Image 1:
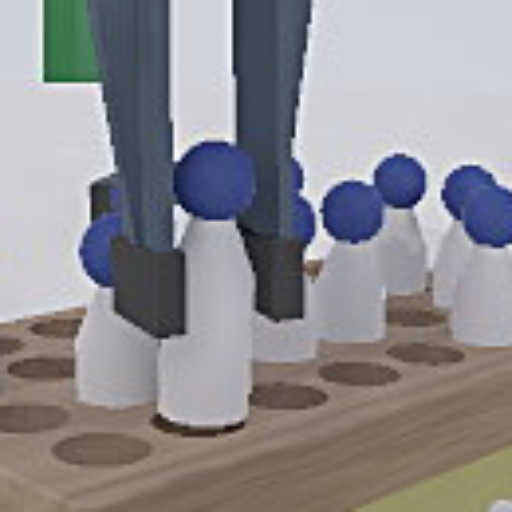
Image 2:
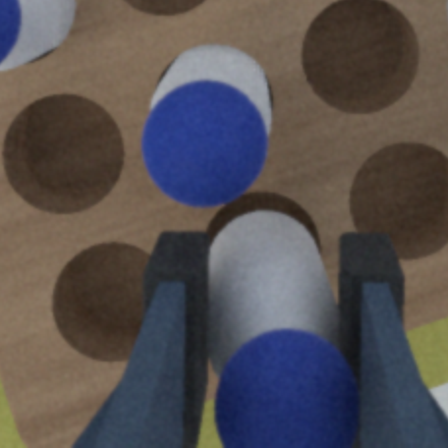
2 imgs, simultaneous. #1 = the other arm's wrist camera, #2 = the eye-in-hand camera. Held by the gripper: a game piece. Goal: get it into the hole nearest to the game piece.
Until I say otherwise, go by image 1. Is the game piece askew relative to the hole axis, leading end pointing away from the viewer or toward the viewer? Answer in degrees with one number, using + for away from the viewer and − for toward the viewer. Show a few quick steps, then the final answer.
If it were straight, the game piece would be seen about 71° from end-on
It's seen about 72° from end-on
Its back end leans 72 - 71 = 1° away from the viewer, so its leading end points toward the viewer
Final answer: -1
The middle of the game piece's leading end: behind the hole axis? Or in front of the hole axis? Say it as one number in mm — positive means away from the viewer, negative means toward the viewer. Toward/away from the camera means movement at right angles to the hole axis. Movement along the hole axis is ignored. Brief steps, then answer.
Image 1: leading end at (202, 414), hole at (197, 421)
Image 2: leading end at (263, 266), hole at (261, 251)
Let g be the gap along the axis, d the offset away from image 1's camera, and s the offset to the right in image 1
s ≈ 0.9 mm
In image 1 it looks 1.3 mm out along the axis: 0.95 g + 0.32 d = 1.3
In image 2 it looks 2.1 mm out along the axis: 0.3 g - 0.84 d + 0.45 s = 2.1
Solving: g = 1.8 mm, d = -1.4 mm
Final answer: -1.4
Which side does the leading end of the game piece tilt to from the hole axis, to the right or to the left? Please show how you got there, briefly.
Leading end at (202, 414)
30 mm back along its center line: (210, 250)
If it were straight, that would be at (204, 251)
The difference has a component of 6.0 px to the right
At about 5.71 px/mm, that's 6.0 / 5.71 = 1.1 mm
Its back end leans asin(1.1 / 30) = 2° that way, so its leading end points to the left
Final answer: Left
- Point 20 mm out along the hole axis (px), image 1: (199, 314)
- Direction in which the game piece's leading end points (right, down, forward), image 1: [-0.06, 0.96, 0.28]
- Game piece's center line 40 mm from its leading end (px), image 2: (285, 395)
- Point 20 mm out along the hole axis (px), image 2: (264, 301)
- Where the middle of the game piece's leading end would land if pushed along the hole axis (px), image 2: (263, 262)
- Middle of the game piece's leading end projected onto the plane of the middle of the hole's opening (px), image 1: (202, 423)
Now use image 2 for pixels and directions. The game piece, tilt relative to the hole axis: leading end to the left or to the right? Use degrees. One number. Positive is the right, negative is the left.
-2
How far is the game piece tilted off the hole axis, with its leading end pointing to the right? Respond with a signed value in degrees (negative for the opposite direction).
-2
